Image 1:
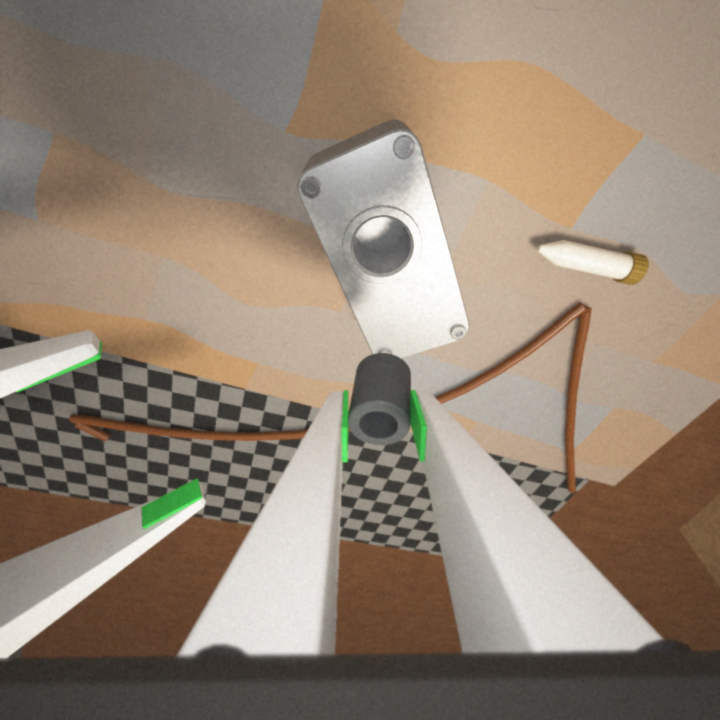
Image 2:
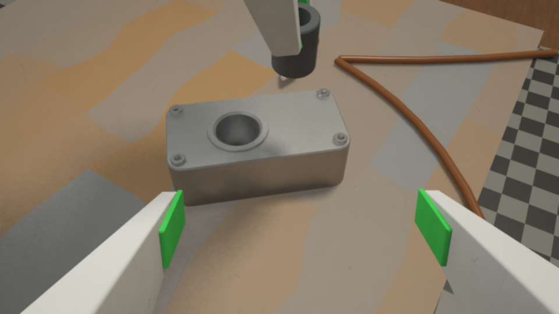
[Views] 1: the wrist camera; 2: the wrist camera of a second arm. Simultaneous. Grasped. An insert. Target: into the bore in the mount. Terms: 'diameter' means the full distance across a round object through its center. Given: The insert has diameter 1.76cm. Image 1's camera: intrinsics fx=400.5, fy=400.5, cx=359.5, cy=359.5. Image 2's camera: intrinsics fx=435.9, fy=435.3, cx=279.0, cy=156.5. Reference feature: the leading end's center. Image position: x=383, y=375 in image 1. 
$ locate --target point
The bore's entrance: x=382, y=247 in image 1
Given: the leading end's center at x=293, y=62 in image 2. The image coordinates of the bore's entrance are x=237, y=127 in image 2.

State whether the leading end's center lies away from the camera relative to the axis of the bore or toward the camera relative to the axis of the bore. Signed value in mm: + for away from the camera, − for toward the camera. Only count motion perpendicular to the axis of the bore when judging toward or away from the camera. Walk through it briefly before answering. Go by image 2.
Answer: Image 2: leading end at x=293, y=62, bore at x=237, y=127
Image 1: leading end at x=383, y=375, bore at x=382, y=247
Let g be the gap along the axis, d the offset away from image 2's camera, and s the offset to the right in image 2
s ≈ 24.7 mm
In image 2 it looks 23.8 mm out along the axis: 0.71 g + 0.7 d - 0.06 s = 23.8
In image 1 it looks -5.6 mm across the axis (right is positive): 1.0 d + 0.06 s = -5.6
Solving: g = 42.6 mm, d = -7.1 mm
Final answer: -7.1
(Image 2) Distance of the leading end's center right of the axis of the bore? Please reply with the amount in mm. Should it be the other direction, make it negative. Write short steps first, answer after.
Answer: Leading end at x=293, y=62, bore at x=237, y=127
Gap along the axis ≈ 42.8 mm
Pushed straight in, it lands at x=290, y=137
Its miss has a component of 52.4 px right
Scale that way ≈ 2.12 px/mm
Offset = 52.4 / 2.12 = 24.7 mm
Final answer: +24.7
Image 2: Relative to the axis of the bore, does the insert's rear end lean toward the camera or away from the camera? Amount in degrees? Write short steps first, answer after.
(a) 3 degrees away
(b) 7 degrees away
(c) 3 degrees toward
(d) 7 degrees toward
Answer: If it were straight, the insert would be seen about 53° from end-on
It's seen about 46° from end-on
Its rear end leans 53 - 46 = 7° toward the camera, so its leading end points away from the camera
Final answer: d
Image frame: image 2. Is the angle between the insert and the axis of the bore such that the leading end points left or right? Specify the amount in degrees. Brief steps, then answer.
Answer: Leading end at x=293, y=62
10 mm back along its center line: x=294, y=42
If it were straight, that would be at x=294, y=40
The difference has a component of 0.1 px left
At about 2.66 px/mm, that's 0.1 / 2.66 = 0.0 mm
Its rear end leans asin(0.0 / 10) = 0° that way
Final answer: 0 degrees
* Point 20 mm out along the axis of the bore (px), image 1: x=385, y=270
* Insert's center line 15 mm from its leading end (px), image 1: x=380, y=407
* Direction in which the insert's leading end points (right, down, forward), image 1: [0.11, -0.61, 0.79]
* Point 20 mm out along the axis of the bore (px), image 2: x=234, y=95
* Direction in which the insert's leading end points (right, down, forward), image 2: [-0.01, 0.56, 0.83]
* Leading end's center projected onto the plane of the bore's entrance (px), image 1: x=377, y=309
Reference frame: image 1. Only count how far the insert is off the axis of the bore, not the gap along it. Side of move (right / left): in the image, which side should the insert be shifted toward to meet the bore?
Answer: Right
